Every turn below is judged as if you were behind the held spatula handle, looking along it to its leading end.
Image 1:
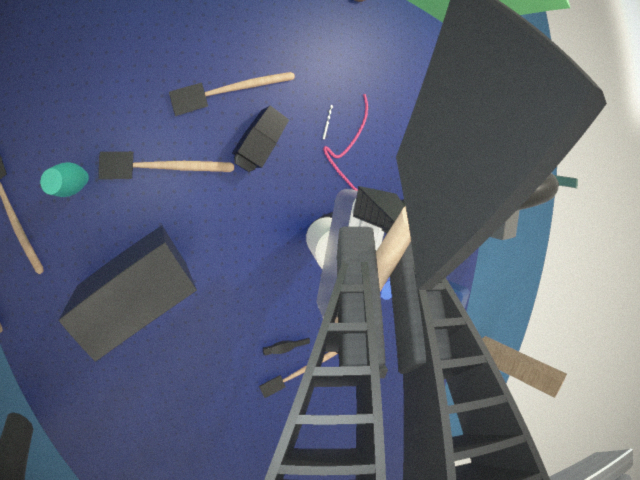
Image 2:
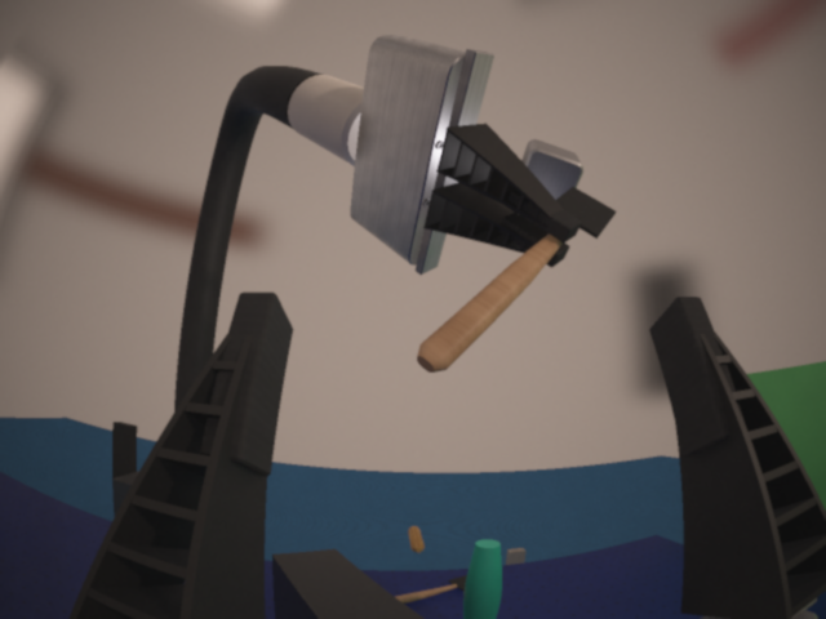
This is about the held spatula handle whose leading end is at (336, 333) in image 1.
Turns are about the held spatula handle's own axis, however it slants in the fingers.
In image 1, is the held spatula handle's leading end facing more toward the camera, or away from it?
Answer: away
